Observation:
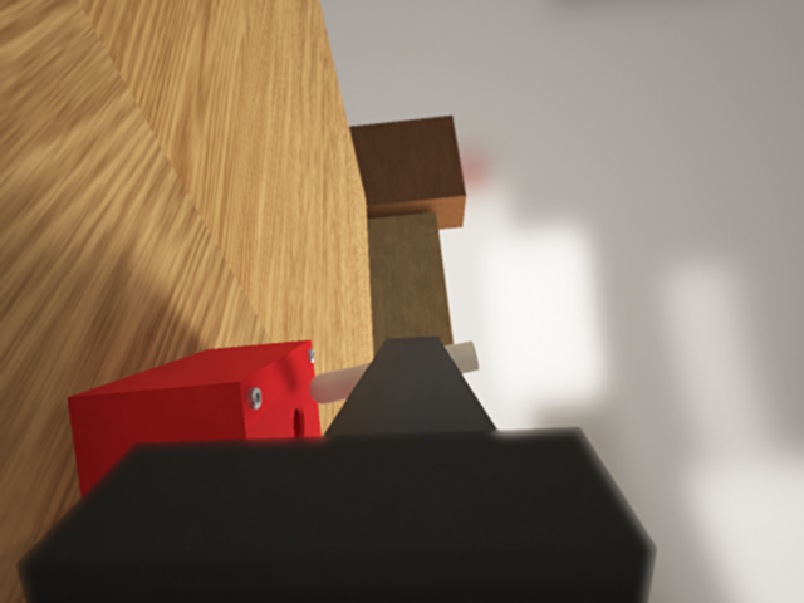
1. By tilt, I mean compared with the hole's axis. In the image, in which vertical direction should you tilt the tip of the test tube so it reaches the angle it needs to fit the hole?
Up

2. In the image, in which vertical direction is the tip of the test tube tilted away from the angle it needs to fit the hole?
Down

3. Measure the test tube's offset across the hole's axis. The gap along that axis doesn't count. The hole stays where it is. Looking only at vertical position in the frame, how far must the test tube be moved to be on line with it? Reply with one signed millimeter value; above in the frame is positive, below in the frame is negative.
-10.4 mm

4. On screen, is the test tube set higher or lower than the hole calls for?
higher
